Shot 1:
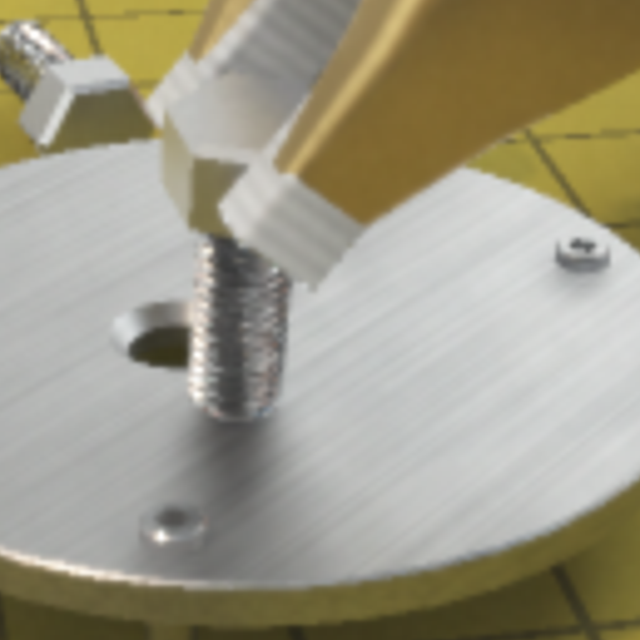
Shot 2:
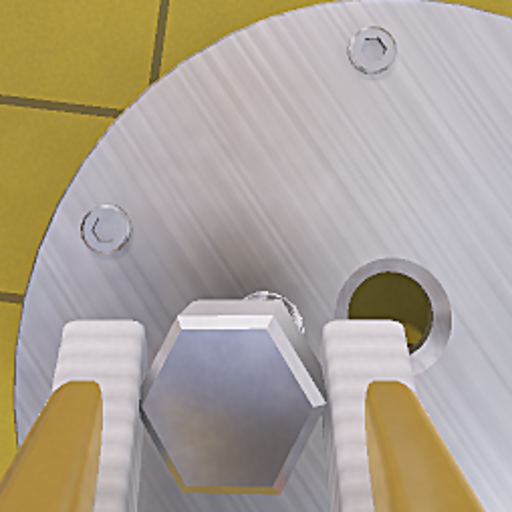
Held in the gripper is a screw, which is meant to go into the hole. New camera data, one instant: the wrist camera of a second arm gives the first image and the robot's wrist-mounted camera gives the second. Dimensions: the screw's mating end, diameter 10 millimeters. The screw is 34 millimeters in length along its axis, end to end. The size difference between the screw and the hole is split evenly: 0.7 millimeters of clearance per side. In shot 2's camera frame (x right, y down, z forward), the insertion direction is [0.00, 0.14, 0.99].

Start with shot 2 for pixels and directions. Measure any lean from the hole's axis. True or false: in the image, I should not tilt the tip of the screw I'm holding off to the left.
False
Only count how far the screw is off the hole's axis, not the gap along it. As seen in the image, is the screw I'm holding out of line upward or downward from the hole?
downward
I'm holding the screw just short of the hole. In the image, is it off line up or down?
down
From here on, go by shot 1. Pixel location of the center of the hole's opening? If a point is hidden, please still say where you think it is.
(179, 334)
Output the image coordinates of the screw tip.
(235, 392)
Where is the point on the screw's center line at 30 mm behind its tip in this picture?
(253, 146)
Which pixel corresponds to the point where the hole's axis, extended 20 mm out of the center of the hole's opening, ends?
(179, 168)
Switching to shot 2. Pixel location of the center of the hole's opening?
(393, 317)
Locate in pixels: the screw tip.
(266, 330)
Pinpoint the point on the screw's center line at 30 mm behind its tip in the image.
(232, 394)
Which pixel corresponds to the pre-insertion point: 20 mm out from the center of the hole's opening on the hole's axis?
(426, 352)
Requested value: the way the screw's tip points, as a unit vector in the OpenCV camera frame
[0.14, 0.13, 0.98]
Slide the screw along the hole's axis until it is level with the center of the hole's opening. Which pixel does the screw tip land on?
(265, 327)
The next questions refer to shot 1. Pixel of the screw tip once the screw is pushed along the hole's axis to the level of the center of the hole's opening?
(235, 407)
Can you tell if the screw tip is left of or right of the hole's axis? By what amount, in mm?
right, 6.0 mm
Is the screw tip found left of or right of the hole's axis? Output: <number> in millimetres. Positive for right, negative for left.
6.0
